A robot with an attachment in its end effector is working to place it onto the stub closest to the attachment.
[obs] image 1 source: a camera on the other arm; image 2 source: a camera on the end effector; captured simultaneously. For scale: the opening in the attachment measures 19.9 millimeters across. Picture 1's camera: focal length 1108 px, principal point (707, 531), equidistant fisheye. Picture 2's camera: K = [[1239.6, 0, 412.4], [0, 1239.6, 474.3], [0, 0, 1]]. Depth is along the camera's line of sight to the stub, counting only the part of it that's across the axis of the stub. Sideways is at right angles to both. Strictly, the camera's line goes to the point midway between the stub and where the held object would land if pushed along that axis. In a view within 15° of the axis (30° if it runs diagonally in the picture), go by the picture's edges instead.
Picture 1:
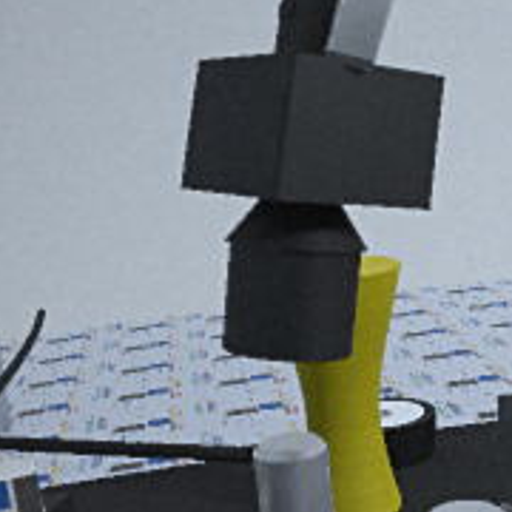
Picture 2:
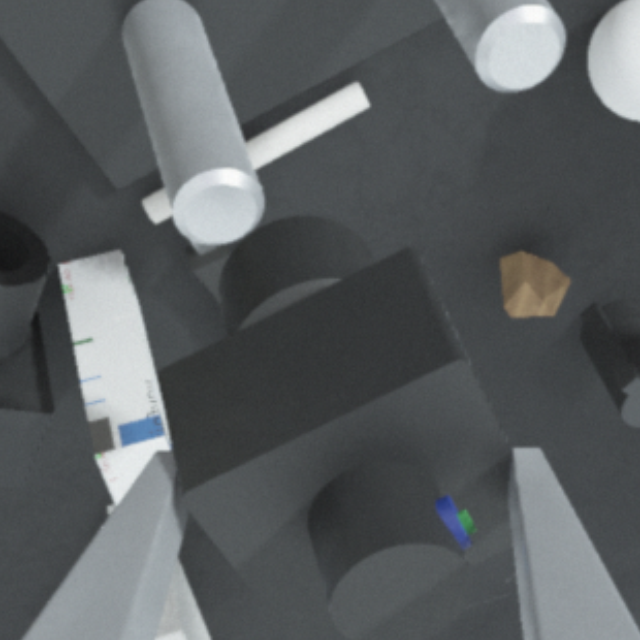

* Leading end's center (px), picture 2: (298, 287)
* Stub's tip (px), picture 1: (289, 441)
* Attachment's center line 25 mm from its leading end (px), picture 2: (324, 363)
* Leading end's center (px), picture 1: (286, 350)
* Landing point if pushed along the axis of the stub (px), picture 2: (269, 205)
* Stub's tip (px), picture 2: (221, 214)
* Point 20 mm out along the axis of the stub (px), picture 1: (281, 361)
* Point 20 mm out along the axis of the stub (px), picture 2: (242, 279)
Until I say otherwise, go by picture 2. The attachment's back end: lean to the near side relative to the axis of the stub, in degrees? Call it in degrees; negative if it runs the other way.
10
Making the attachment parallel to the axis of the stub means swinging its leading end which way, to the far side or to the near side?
Near side
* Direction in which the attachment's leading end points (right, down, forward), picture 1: [-0.15, 0.95, 0.28]
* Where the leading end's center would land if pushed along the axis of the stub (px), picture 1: (296, 453)
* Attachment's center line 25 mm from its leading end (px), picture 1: (296, 241)
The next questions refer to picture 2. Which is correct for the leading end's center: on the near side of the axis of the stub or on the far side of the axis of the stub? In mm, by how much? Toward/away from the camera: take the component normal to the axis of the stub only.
1.7 mm to the far side
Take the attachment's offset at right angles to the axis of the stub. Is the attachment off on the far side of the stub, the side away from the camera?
Yes
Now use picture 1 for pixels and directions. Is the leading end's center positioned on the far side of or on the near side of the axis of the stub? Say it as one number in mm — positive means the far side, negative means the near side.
-9.7
